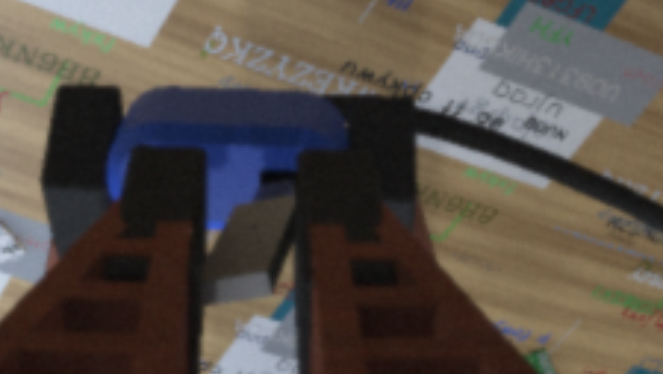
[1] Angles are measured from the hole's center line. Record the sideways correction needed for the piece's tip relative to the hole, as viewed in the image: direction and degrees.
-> Left, 7°

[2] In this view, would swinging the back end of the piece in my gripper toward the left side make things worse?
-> Yes

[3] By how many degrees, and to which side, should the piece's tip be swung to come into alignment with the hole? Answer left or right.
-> 7 degrees, left

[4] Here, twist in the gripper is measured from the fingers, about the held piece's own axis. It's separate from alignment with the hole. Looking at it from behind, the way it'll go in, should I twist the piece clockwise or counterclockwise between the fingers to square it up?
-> clockwise

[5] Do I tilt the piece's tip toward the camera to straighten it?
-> Yes.

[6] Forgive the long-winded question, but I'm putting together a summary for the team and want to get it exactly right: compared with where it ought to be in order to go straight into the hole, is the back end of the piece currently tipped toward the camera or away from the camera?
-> Toward

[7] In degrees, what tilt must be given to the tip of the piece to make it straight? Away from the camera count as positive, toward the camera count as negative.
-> -2°

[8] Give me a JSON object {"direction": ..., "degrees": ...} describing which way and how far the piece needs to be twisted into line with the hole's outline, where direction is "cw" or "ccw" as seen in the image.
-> {"direction": "cw", "degrees": 15}

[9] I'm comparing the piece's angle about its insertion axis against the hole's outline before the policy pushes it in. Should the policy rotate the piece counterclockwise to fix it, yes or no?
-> No.

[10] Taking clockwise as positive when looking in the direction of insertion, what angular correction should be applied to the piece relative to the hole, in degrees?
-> 15°
